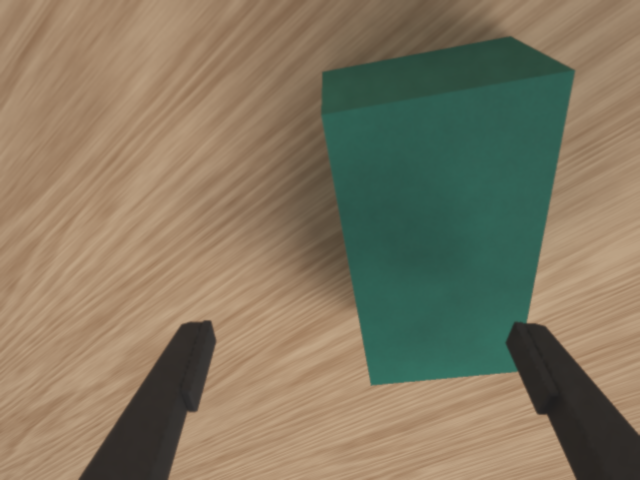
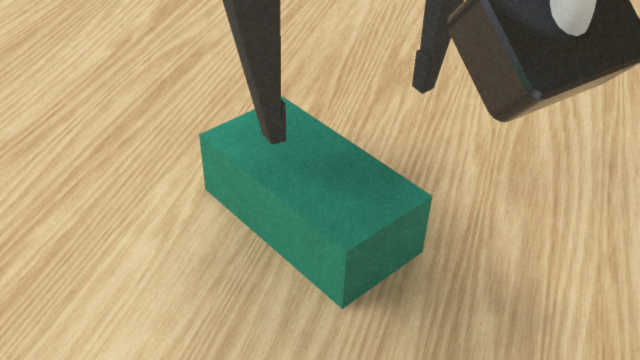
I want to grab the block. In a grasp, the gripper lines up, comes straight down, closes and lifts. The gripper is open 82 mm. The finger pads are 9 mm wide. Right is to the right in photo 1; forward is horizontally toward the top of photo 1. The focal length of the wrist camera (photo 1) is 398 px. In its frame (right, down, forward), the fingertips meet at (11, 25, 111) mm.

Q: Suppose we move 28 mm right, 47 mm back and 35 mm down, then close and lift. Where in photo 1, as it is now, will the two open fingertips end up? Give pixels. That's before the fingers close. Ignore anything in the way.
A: (316, 340) and (512, 341)

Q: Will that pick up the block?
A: Yes

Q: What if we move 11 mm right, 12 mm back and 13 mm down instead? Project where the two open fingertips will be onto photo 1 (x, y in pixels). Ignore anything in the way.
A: (263, 322) and (518, 324)

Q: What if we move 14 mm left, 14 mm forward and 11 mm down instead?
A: (165, 264) and (457, 265)

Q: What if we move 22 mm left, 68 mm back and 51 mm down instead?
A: (215, 338) and (384, 339)

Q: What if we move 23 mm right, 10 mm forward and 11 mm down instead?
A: (298, 276) and (586, 277)

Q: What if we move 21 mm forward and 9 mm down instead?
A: (209, 250) and (519, 251)

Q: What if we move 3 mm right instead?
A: (224, 330) and (518, 331)
